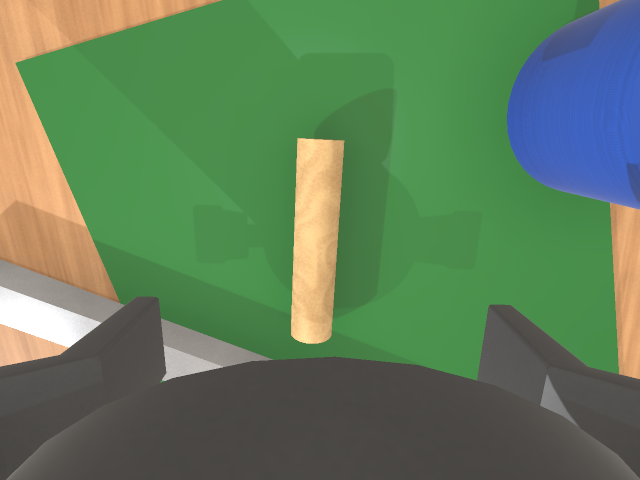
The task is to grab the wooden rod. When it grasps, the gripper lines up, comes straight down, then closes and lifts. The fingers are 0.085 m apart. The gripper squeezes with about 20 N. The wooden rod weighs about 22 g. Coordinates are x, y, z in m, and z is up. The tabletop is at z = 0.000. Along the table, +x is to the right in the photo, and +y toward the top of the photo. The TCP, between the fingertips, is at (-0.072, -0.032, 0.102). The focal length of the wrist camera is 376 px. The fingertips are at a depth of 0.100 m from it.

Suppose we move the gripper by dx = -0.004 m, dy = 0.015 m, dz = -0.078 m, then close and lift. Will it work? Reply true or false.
false
